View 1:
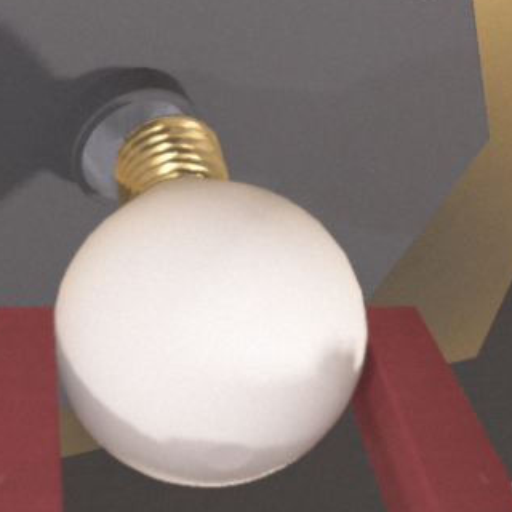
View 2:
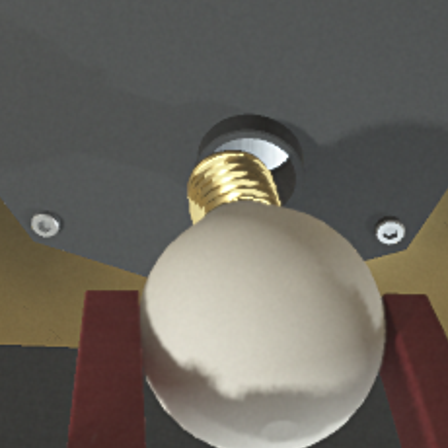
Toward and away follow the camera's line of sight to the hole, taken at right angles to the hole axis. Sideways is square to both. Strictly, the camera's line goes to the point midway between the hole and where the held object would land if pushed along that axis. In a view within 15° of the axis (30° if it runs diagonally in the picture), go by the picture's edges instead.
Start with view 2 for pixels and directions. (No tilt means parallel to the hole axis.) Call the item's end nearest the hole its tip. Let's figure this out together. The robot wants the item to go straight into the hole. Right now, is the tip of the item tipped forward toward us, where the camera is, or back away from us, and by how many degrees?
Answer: Forward toward us, 2 degrees.
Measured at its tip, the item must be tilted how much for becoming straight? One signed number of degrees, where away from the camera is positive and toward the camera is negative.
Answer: +2°
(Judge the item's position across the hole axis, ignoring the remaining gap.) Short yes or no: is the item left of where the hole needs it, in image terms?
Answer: Yes
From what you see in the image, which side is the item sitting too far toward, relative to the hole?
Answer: The left
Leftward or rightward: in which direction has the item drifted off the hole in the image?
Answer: Leftward
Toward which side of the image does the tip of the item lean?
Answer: Left
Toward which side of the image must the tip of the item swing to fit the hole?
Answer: Right
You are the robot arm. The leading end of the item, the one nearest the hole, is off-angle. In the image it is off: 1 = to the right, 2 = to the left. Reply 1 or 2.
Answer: 2
